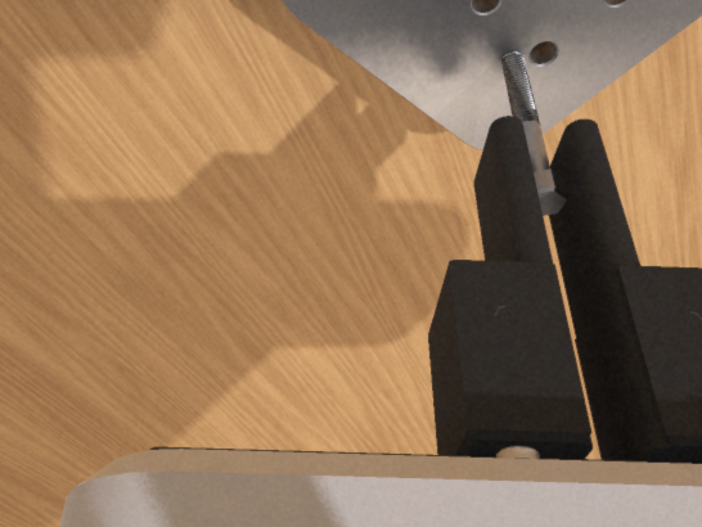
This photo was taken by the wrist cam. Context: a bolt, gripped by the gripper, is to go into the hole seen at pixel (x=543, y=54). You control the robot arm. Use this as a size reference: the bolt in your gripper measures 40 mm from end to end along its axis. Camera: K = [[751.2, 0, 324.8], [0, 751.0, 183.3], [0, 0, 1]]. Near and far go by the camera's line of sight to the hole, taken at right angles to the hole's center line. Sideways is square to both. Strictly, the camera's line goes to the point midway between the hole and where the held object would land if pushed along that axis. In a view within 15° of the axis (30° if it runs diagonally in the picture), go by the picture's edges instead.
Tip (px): (512, 59)
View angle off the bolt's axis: 42 deg
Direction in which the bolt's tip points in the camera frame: [0.02, -0.76, 0.64]
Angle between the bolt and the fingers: 0 deg
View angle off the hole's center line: 40 deg
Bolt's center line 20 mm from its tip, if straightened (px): (541, 118)
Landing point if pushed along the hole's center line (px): (512, 58)
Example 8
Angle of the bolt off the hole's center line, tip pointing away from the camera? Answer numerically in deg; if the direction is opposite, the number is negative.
-2
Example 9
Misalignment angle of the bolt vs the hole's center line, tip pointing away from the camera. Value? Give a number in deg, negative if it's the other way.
-2
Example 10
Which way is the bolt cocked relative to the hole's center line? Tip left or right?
Right
